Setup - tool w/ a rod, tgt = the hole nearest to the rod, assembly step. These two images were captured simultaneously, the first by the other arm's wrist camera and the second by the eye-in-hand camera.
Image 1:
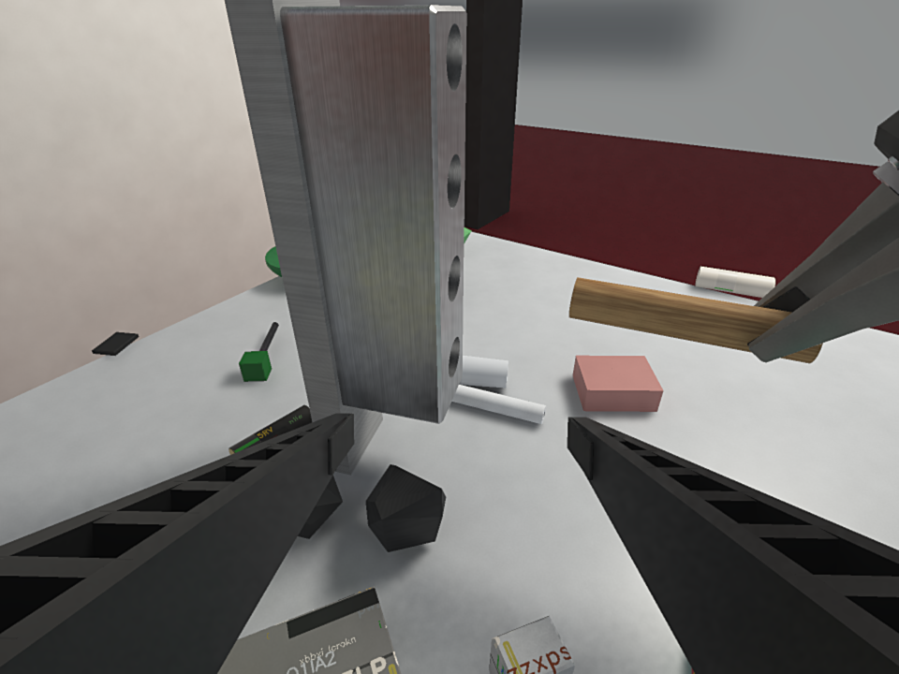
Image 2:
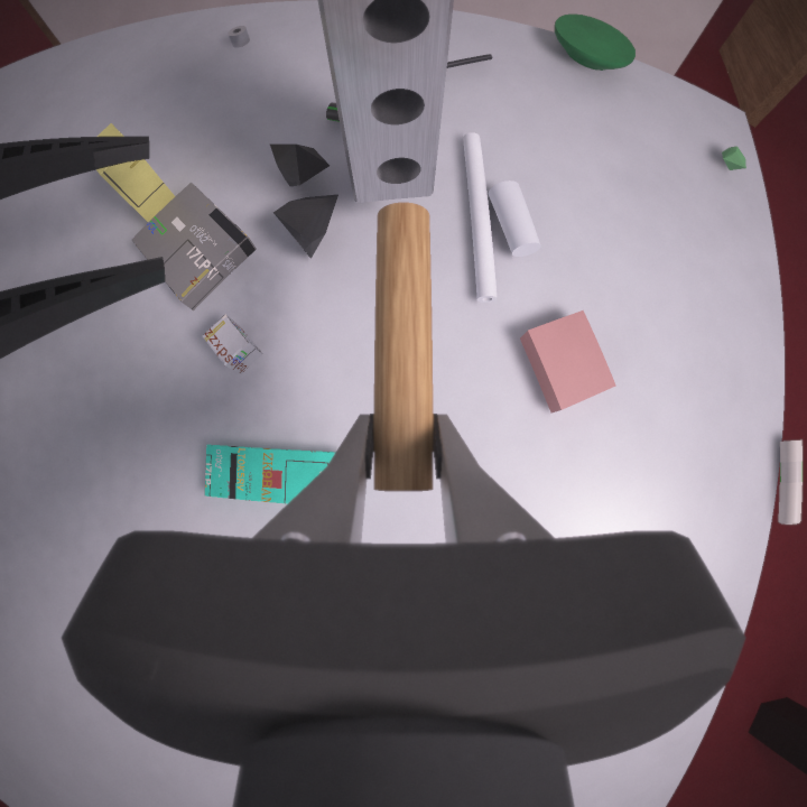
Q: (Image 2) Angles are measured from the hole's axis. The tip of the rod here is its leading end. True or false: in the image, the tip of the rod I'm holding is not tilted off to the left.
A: True

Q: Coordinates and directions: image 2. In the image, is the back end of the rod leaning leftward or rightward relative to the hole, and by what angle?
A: Leftward, 6.2°

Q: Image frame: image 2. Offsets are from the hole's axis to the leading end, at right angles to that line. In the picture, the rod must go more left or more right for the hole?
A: More right

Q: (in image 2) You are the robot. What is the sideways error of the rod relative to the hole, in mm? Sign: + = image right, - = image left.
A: -3.5 mm
